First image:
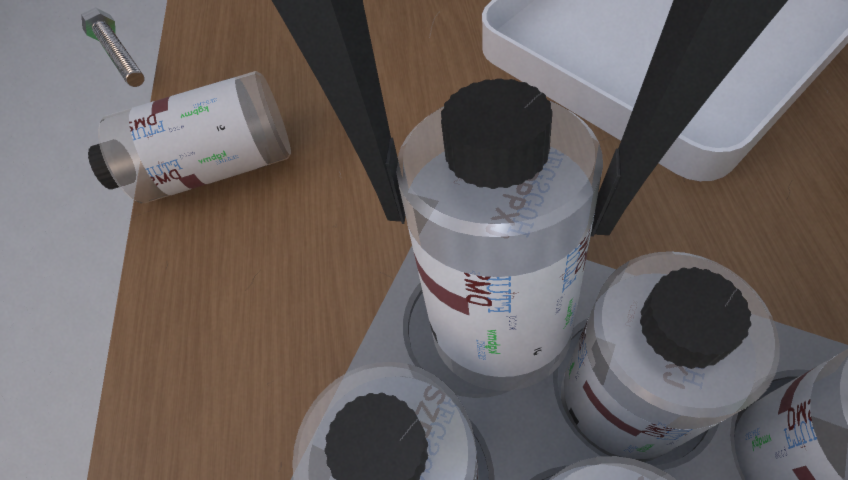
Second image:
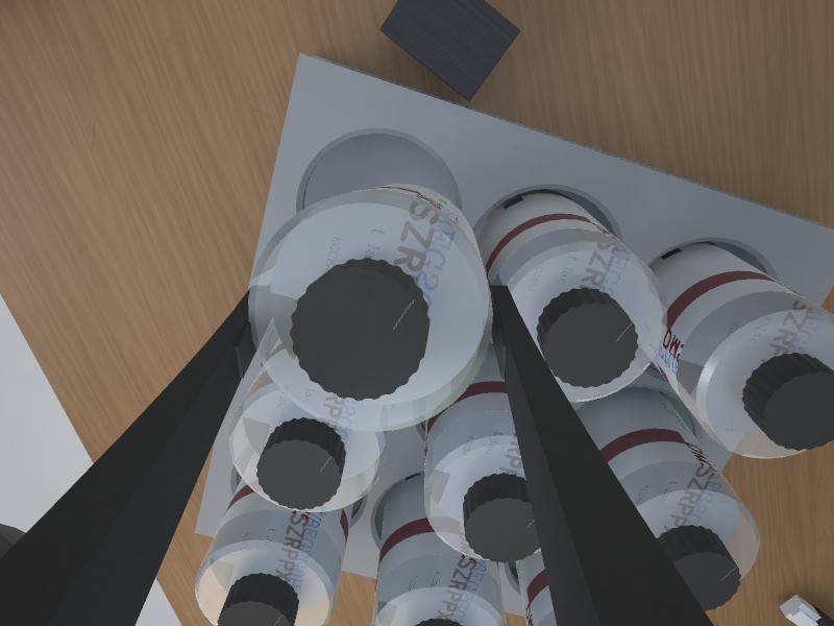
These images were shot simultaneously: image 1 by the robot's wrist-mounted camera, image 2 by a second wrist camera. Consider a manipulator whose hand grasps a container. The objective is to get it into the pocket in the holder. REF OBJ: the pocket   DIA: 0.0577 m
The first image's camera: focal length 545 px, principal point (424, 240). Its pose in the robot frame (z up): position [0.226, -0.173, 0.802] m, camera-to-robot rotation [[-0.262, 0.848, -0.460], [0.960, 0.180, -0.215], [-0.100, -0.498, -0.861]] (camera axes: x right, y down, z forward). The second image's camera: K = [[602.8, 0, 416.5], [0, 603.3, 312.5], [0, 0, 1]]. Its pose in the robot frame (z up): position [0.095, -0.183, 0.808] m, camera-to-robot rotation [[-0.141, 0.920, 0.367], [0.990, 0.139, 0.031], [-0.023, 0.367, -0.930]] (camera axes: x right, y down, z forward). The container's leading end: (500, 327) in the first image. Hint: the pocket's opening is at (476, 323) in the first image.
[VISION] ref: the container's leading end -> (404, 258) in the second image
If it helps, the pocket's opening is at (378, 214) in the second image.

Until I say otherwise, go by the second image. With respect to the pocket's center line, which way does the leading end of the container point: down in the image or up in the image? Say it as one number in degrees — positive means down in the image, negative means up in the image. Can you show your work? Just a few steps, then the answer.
Leading end at (404, 258)
50 mm back along its center line: (388, 285)
If it were straight, that would be at (396, 312)
The difference has a component of 25.7 px up in the image
At about 3.58 px/mm, that's 25.7 / 3.58 = 7.2 mm
Its tail end leans asin(7.2 / 50) = 8° that way, so its leading end points down in the image
So: 8
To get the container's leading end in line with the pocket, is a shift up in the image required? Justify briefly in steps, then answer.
Leading end at (404, 258), pocket at (378, 214)
Gap along the axis ≈ 23.2 mm
Pushed straight in, it lands at (406, 240)
Its miss has a component of 26.2 px down in the image
Scale that way ≈ 2.63 px/mm
Offset = 26.2 / 2.63 = 10.0 mm
So: yes
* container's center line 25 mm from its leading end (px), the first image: (500, 290)
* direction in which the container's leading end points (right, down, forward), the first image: [0.12, 0.62, 0.78]
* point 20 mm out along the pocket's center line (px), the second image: (374, 227)
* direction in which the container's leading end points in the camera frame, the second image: [0.06, -0.23, 0.97]
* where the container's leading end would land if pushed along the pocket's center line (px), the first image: (499, 348)
